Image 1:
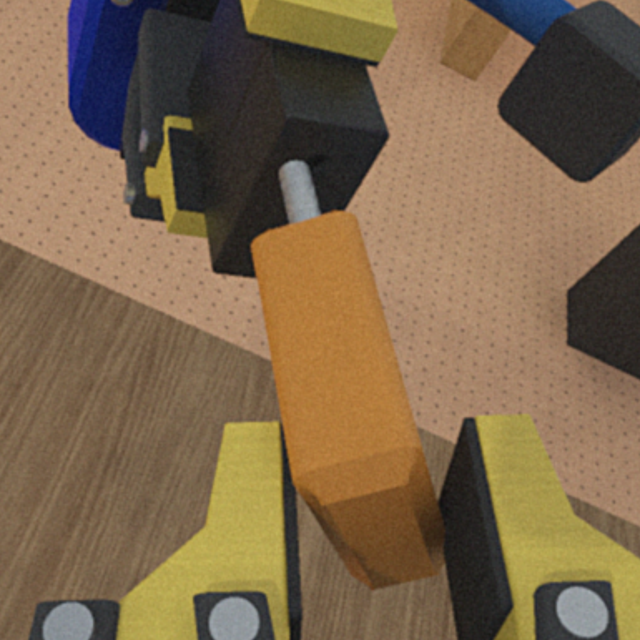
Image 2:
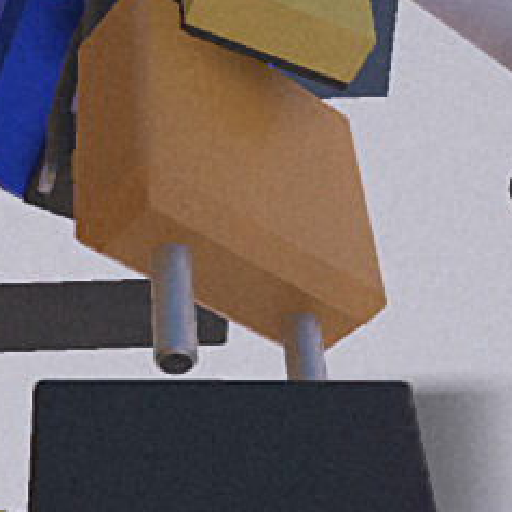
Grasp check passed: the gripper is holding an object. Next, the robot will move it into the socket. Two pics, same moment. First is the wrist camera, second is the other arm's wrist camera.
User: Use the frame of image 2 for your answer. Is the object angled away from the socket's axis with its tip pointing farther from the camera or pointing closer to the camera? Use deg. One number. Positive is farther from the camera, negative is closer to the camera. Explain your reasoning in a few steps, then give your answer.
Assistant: Tip at [248, 398]
50 mm back along its center line: [217, 89]
If it were straight, that would be at [217, 89]
The difference has a component of 0.0 px farther from the camera
At about 6.28 px/mm, that's 0.0 / 6.28 = 0.0 mm
Its tail end leans asin(0.0 / 50) = 0° that way
=> 0
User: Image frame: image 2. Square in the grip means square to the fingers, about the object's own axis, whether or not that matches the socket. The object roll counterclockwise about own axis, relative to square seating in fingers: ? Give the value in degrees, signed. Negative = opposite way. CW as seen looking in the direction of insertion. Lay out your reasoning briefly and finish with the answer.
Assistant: Across its tip, its midline runs from [234, 408] to [262, 388]
Square in the fingers, that would run from [238, 409] to [258, 387]
So it's rolled about 14° counterclockwise
=> 14
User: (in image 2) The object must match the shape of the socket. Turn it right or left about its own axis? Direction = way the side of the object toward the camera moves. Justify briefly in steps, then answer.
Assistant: Across its tip, its midline runs from [234, 408] to [262, 388]
Matched to the socket, that would run from [246, 410] to [250, 386]
So it's rolled about 36° right
=> Left
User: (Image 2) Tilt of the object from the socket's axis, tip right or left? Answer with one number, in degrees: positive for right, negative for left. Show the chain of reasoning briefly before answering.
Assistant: Tip at [248, 398]
50 mm back along its center line: [217, 89]
If it were straight, that would be at [217, 89]
The difference has a component of 0.0 px left
At about 7.8 px/mm, that's 0.0 / 7.8 = 0.0 mm
Its tail end leans asin(0.0 / 50) = 0° that way
=> 0
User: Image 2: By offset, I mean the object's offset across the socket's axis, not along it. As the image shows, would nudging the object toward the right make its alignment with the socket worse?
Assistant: Yes
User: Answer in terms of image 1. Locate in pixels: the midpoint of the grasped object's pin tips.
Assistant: [308, 211]
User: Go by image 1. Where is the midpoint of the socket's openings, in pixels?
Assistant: [295, 209]
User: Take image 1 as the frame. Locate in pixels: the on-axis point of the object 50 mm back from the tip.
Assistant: [382, 523]
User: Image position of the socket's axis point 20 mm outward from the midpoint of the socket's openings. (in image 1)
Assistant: [317, 311]
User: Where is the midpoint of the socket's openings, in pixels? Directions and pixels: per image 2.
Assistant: [214, 428]
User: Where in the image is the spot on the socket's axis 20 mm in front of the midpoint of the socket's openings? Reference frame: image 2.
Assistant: [203, 281]
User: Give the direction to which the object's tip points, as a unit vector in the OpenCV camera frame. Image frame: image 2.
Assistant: [-0.02, 0.80, -0.60]
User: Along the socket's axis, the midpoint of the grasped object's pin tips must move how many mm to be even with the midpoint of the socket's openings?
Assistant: 3.8 mm
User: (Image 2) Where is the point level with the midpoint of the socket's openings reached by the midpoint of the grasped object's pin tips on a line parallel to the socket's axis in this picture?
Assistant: [251, 428]
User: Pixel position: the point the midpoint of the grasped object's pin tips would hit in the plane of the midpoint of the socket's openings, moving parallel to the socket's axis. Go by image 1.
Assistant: [304, 193]
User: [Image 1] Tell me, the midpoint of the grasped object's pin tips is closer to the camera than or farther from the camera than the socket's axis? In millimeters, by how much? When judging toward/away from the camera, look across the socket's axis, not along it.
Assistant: Closer, 3.1 mm
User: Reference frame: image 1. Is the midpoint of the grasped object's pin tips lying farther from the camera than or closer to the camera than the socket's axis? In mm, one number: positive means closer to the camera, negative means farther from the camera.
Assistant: 3.1
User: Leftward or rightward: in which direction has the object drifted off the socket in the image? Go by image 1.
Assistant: Rightward
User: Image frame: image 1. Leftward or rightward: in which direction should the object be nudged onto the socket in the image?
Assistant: Leftward
